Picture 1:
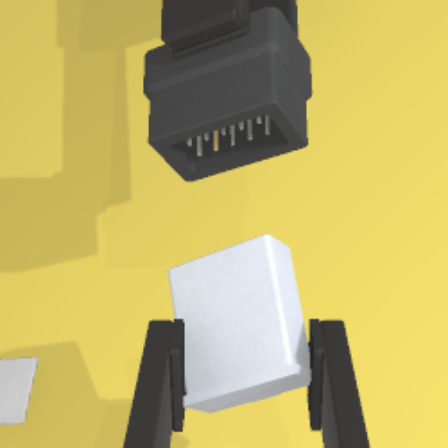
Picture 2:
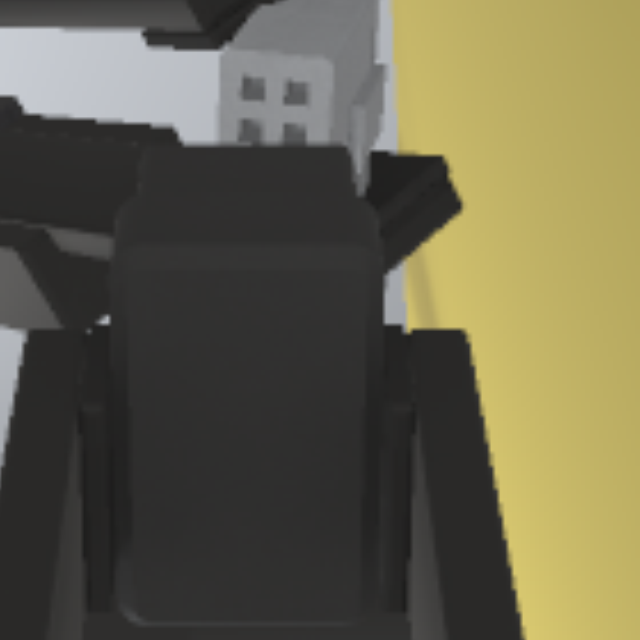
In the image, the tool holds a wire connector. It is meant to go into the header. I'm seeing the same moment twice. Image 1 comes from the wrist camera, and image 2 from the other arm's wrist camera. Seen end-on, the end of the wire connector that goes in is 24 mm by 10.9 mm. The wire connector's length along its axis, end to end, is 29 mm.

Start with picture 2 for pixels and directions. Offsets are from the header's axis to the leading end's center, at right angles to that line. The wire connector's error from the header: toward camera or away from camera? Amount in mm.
Toward camera, 1.3 mm.
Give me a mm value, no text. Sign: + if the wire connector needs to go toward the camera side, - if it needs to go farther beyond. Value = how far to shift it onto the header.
-1.3
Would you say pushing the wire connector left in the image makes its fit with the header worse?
No
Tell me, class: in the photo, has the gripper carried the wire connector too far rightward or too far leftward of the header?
It has carried it too far rightward.
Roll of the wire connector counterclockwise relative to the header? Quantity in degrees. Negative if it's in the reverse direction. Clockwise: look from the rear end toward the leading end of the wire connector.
2
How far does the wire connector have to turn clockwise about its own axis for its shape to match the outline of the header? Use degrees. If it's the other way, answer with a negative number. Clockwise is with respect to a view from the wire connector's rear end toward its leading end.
2
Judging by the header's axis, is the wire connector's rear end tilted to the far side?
yes
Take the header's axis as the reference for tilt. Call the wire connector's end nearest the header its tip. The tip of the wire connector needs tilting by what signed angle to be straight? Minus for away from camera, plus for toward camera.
-4°
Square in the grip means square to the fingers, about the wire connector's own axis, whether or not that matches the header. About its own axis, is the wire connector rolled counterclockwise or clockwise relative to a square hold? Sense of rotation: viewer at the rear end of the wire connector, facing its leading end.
counterclockwise
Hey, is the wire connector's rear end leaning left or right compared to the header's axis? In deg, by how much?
11 degrees right
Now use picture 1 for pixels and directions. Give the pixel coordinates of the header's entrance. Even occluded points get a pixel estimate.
(228, 144)
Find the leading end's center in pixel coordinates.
(228, 258)
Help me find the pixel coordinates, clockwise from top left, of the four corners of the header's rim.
(166, 146), (268, 113), (290, 143), (192, 173)
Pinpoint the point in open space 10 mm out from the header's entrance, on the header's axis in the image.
(228, 183)
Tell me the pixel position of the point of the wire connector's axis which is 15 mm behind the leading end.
(240, 326)
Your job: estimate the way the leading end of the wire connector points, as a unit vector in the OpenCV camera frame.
[-0.17, -0.95, 0.28]
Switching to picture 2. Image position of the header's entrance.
(246, 309)
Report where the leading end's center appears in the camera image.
(270, 175)
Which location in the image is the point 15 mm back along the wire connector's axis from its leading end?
(297, 129)
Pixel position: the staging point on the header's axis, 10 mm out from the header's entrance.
(246, 260)
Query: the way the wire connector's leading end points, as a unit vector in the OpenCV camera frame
[-0.19, 0.38, -0.90]
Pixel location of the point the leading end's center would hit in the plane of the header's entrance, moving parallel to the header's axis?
(272, 295)
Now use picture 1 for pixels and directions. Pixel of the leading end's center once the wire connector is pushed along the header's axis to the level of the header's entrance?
(227, 152)
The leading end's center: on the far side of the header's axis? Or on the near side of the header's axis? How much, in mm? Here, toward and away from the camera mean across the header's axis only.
2.6 mm to the far side
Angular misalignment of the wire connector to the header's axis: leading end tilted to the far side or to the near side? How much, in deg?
8 degrees to the near side
